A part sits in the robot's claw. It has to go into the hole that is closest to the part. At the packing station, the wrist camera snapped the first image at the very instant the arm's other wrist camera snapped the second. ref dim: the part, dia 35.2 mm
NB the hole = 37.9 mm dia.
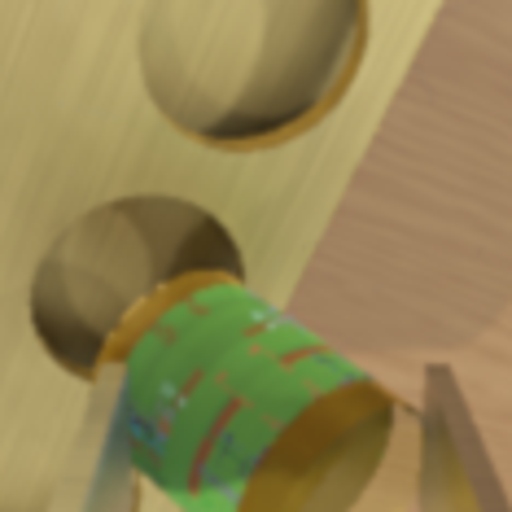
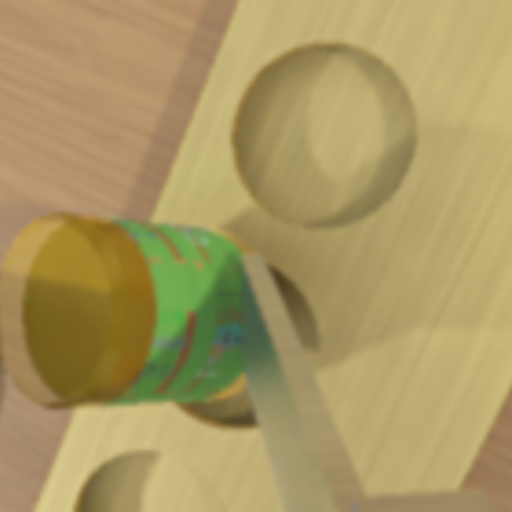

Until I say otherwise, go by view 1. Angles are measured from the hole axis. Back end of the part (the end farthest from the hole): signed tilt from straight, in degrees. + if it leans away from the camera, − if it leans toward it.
15°
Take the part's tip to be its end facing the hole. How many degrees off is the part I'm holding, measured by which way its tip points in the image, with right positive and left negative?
-21°
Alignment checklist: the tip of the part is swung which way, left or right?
left
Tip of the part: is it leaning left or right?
Left.
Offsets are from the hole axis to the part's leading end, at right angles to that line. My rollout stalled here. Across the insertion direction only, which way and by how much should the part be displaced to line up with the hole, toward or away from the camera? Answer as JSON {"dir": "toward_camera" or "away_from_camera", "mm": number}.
{"dir": "toward_camera", "mm": 7.5}
